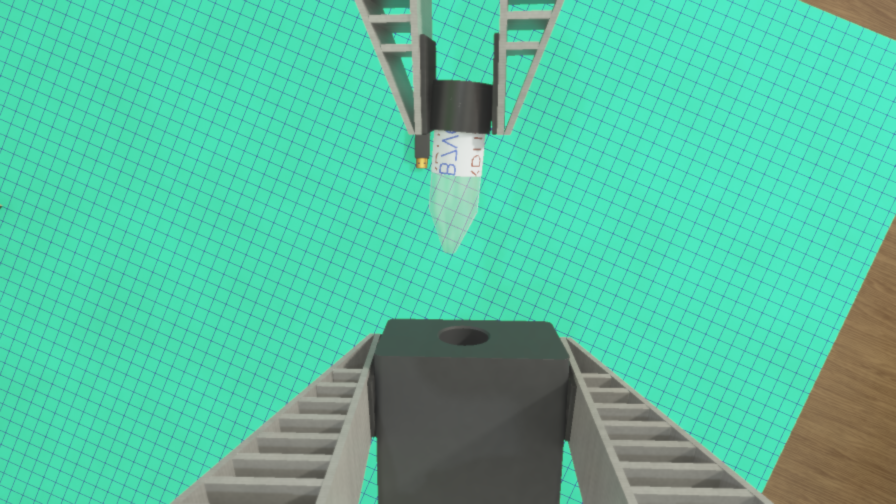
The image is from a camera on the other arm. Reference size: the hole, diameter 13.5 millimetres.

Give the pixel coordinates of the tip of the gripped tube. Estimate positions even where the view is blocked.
[449, 251]
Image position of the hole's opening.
[463, 335]
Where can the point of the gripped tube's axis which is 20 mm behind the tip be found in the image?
[455, 176]
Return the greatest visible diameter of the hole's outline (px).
49
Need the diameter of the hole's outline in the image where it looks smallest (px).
18
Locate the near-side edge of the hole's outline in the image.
[464, 344]
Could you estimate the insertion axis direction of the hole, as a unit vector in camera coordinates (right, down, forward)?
[-0.01, 0.98, 0.21]
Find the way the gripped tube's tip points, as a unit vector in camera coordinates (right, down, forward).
[-0.08, 0.96, 0.26]
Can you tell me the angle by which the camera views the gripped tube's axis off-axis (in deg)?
75
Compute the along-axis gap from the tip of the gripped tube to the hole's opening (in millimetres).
23
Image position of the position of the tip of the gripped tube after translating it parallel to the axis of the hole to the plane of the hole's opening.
[448, 331]
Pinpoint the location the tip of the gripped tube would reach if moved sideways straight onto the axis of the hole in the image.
[465, 253]
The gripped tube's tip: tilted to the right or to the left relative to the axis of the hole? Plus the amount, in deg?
4 deg left
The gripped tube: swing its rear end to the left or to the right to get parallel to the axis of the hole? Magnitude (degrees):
4 deg left
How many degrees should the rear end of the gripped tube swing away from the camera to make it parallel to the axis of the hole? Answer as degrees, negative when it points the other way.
3
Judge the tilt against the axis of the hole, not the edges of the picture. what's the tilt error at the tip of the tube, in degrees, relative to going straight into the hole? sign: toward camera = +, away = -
-3°
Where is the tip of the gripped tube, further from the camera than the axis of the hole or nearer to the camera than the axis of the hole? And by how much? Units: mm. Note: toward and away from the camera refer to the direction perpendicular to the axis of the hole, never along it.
2 mm further
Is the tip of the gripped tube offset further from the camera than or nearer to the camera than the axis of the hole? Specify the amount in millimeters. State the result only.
2 mm further
